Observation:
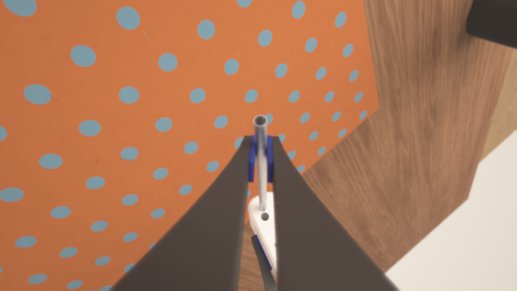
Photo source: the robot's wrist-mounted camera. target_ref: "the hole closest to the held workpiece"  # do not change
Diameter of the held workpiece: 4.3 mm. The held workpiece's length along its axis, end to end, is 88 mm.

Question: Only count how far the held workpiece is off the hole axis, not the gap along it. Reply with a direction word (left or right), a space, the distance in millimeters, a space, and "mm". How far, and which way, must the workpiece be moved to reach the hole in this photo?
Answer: right 1.2 mm

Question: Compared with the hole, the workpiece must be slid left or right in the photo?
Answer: Right

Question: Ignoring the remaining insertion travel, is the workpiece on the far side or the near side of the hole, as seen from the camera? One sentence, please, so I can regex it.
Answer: It is on the far side.

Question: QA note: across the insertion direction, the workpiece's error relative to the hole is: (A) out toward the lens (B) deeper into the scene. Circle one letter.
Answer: B
